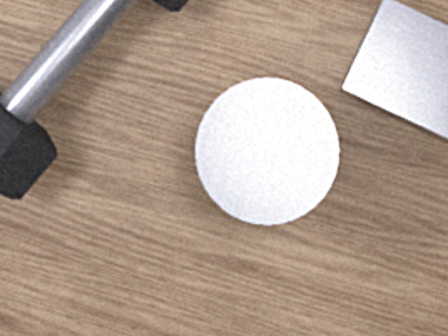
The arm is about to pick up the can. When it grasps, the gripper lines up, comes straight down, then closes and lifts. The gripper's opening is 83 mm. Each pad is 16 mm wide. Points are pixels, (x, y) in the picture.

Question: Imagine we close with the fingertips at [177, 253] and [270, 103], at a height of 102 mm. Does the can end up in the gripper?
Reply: No
